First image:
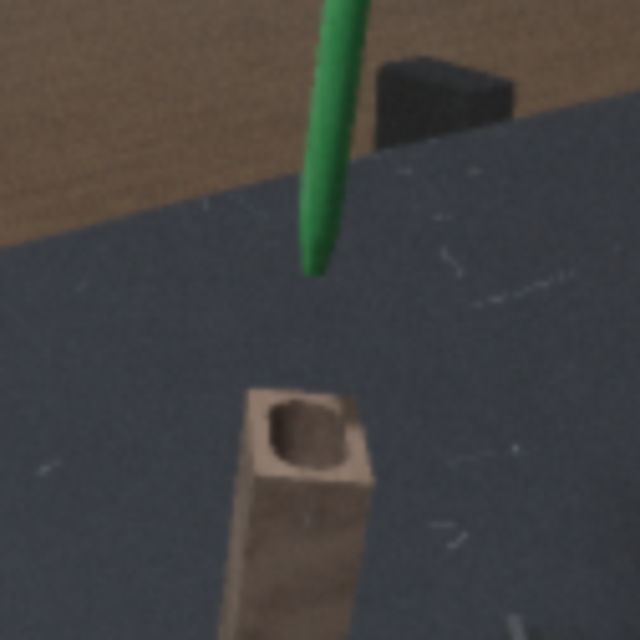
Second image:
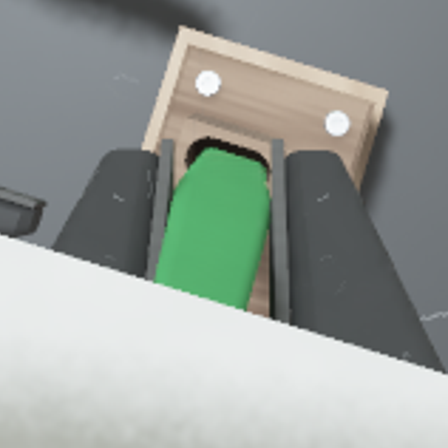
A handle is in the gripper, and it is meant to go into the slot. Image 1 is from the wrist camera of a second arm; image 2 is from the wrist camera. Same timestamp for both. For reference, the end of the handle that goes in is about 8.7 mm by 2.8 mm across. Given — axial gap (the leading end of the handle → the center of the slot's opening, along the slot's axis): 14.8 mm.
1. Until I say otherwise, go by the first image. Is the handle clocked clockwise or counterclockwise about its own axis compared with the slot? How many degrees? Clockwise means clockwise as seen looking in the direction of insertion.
0°
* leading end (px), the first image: x=313, y=264
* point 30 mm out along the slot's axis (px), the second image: x=223, y=180
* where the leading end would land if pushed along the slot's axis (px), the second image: x=234, y=158
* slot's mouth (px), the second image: x=227, y=166
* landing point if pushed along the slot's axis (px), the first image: x=291, y=429
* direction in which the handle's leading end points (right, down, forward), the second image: [-0.03, 0.11, 0.99]
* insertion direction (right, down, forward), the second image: [-0.03, 0.11, 0.99]
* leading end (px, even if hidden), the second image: x=233, y=164
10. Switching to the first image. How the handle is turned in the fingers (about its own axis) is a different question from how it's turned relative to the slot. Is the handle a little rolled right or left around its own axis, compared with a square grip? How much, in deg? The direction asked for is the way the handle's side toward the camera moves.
left, 17°
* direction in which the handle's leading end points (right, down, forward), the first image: [-0.10, 0.89, 0.44]
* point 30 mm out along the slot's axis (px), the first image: x=355, y=85
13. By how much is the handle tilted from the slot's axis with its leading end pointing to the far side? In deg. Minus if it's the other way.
0
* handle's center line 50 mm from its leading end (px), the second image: x=225, y=193
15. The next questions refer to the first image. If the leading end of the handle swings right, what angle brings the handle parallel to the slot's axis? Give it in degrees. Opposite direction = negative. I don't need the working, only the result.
0
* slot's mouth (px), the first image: x=307, y=433
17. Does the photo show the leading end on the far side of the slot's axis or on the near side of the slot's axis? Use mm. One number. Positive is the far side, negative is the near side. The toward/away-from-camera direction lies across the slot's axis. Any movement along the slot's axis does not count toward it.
0.4
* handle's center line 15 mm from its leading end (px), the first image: x=336, y=84
